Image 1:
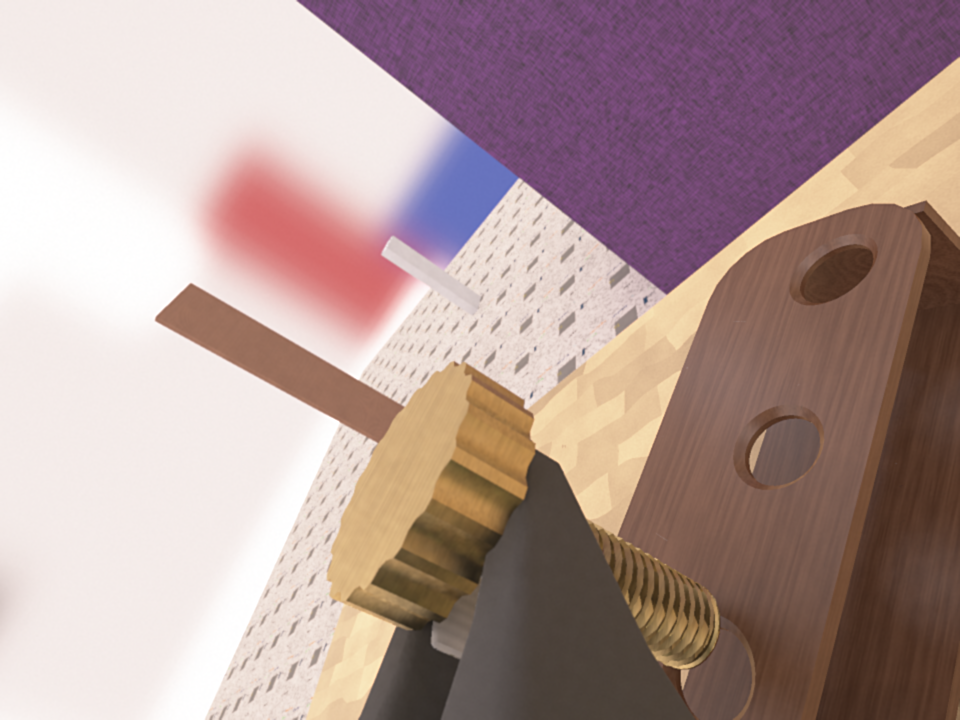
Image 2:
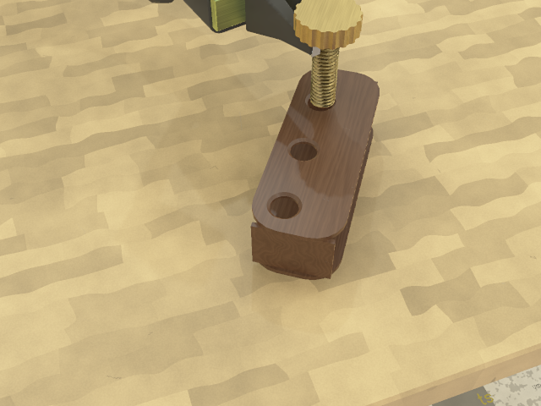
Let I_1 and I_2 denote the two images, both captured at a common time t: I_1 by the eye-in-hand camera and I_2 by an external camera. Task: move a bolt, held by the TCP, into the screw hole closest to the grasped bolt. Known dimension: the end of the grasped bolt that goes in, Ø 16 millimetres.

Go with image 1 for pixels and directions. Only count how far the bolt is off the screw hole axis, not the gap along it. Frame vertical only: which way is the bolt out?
Toward the top
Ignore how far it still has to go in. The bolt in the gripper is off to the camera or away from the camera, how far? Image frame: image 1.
Away from the camera, 2 mm.
